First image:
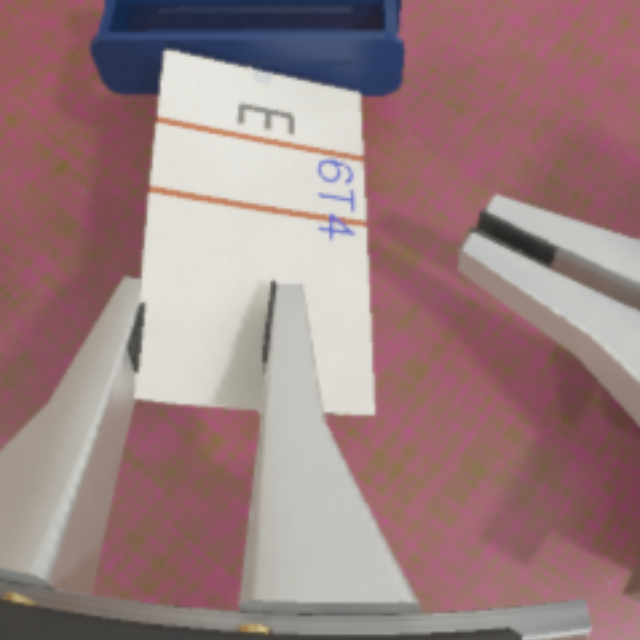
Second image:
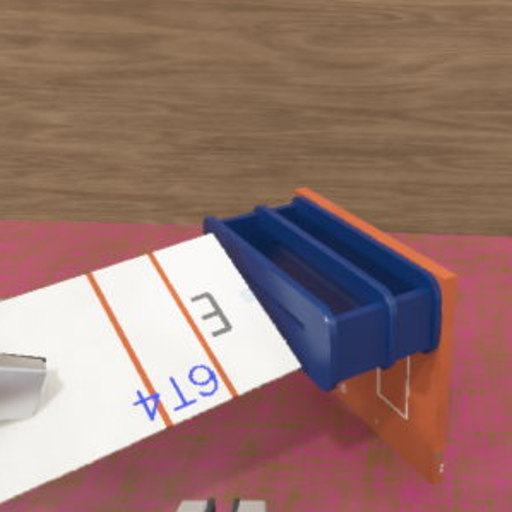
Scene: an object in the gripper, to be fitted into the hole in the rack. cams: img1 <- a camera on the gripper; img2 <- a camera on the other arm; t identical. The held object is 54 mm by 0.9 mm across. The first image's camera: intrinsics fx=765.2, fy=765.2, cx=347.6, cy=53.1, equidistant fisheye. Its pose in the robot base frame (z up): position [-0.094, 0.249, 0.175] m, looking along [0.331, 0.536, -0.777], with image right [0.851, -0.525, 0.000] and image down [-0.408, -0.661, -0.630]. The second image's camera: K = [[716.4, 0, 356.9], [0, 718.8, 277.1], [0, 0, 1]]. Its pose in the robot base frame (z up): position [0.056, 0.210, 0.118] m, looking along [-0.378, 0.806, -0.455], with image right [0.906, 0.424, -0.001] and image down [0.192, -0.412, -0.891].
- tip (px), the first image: [265, 72]
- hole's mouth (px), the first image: [247, 62]
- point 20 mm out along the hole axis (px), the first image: [241, 125]
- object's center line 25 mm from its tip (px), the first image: [263, 158]
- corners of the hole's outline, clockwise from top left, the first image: [146, 59], [351, 59], [351, 64], [148, 64]
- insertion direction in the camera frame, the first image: [0.00, -0.78, 0.63]
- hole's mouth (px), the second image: [259, 288]
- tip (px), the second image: [254, 296]
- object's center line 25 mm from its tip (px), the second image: [174, 327]
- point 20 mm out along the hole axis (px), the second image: [196, 306]
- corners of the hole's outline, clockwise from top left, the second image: [221, 252], [303, 324], [304, 331], [222, 258]
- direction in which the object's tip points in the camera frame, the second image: [0.82, -0.32, 0.48]
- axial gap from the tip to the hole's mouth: 4.0 mm
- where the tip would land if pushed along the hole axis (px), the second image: [266, 293]
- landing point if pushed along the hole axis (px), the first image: [266, 60]
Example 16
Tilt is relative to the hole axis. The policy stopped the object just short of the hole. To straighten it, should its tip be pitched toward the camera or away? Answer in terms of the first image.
Its tip should be pitched away from the camera.
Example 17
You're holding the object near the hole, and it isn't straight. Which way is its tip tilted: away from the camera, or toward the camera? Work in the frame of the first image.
toward
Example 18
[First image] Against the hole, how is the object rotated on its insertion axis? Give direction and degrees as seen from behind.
Clockwise 24.7°
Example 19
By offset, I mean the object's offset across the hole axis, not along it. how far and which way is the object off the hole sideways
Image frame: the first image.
5.1 mm right
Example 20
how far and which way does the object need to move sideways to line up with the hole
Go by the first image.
5.1 mm left
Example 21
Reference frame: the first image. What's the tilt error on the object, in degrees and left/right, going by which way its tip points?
2.4° left
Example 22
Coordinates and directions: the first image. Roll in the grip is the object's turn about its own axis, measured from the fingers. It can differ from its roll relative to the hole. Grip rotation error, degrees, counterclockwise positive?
-24.8°
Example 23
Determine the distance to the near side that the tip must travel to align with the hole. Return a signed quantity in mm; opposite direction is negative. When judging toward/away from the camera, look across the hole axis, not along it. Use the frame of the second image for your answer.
-4.8
